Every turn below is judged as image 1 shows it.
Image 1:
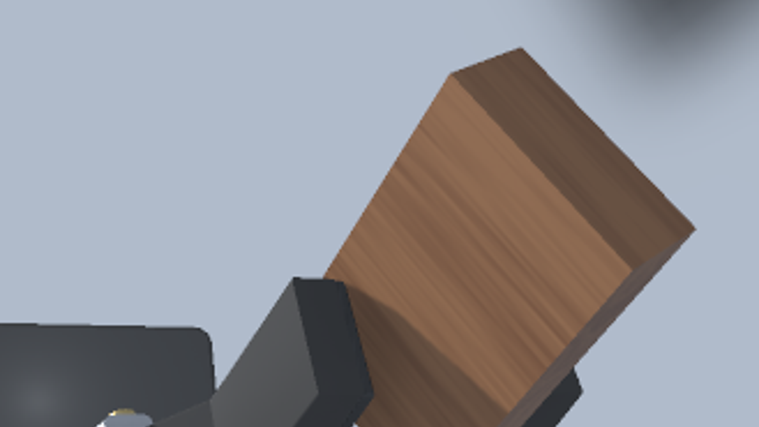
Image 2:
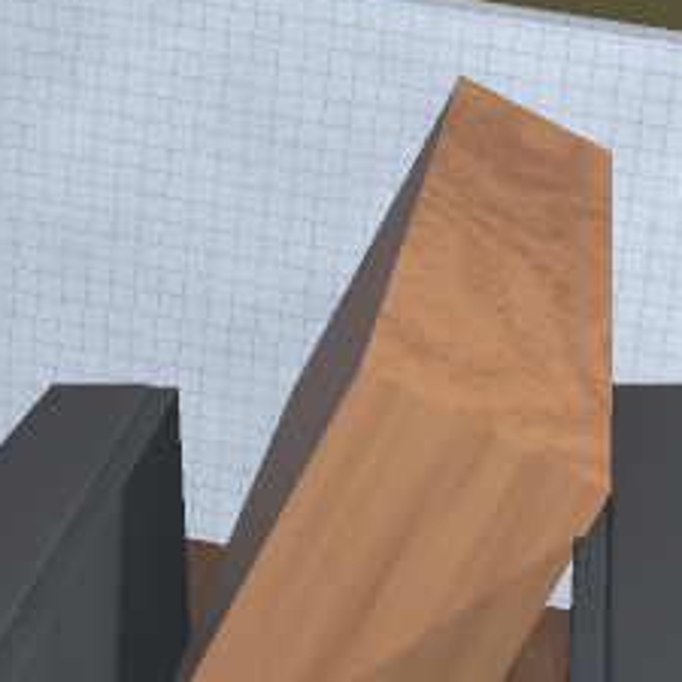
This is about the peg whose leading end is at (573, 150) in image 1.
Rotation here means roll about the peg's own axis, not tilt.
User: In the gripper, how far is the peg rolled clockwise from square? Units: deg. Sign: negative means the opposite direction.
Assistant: -28
